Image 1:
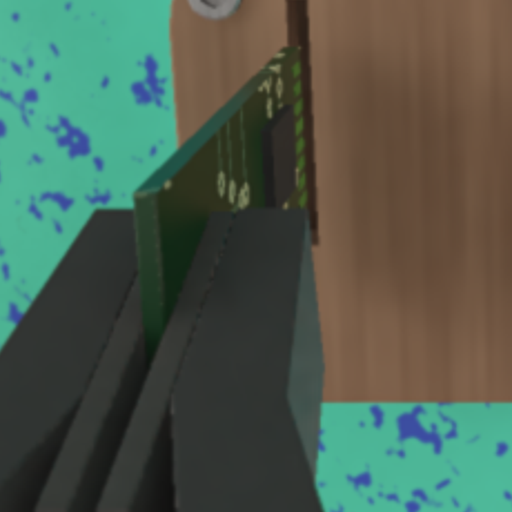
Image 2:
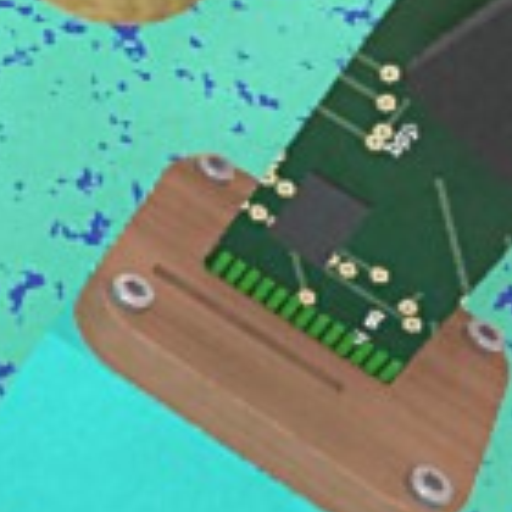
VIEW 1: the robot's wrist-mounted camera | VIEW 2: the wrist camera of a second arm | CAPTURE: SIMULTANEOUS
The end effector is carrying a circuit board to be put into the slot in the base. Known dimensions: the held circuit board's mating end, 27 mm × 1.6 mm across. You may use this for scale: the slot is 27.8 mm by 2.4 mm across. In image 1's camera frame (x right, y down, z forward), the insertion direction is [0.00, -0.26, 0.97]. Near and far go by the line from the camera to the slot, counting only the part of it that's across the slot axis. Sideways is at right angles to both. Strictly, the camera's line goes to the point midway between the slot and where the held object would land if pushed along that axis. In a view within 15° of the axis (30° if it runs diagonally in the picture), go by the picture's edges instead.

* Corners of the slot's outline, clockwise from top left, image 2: [156, 262], [344, 384], [340, 394], [150, 271]
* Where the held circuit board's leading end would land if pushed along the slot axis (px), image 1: [305, 160]
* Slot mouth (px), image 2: [246, 327]
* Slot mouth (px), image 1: [302, 124]
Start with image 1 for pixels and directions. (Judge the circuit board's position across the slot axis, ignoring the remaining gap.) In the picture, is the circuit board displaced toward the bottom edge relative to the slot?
Yes
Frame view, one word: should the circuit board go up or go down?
up
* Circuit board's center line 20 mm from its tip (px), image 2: [382, 213]
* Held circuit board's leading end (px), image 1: [297, 171]
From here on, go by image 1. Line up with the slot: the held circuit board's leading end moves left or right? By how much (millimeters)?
0.1 mm left
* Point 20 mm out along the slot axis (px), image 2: [331, 220]
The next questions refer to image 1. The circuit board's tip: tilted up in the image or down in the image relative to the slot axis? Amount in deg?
0 degrees
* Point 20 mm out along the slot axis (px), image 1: [265, 173]
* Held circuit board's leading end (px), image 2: [293, 322]
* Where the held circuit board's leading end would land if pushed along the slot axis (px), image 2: [275, 345]
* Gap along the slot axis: 4.5 mm
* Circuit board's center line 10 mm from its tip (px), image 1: [279, 198]
